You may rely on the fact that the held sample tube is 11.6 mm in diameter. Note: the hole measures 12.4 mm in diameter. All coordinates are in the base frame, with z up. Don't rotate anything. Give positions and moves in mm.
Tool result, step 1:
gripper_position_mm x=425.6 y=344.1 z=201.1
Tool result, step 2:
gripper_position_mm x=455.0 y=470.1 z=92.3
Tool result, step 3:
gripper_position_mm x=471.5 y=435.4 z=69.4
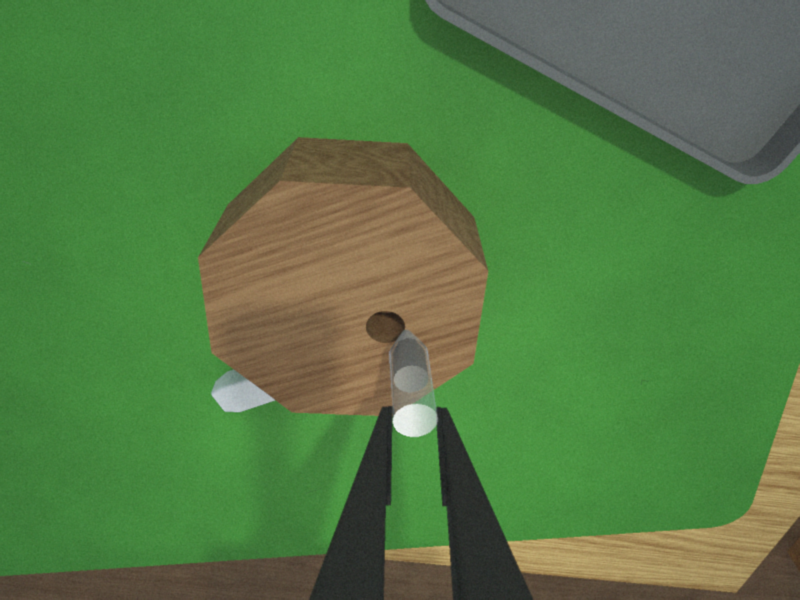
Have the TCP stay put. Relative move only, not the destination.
x=0.0 y=0.0 z=0.0
